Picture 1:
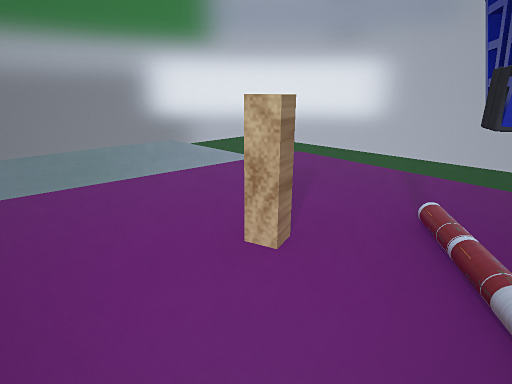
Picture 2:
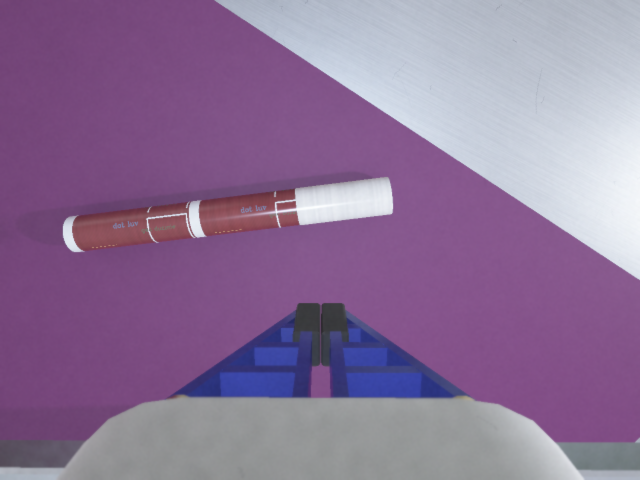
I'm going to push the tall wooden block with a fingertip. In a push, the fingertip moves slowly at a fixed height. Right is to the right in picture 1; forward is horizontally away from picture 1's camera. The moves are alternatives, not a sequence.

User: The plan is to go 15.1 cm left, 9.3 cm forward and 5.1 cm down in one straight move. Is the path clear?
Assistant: No.

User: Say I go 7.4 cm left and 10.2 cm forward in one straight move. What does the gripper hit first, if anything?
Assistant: The tall wooden block
